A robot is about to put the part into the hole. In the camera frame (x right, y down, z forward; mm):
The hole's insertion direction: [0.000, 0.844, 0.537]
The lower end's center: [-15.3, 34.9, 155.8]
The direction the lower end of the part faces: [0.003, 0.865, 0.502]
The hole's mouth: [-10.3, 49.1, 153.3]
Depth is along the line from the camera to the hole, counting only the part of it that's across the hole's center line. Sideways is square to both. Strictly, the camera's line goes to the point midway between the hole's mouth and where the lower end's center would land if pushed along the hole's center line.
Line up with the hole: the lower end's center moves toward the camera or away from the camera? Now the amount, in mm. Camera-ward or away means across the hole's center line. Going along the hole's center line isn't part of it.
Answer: 10 mm toward
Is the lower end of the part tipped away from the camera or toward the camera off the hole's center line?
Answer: toward
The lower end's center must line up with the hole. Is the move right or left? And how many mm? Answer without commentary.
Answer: 4 mm right
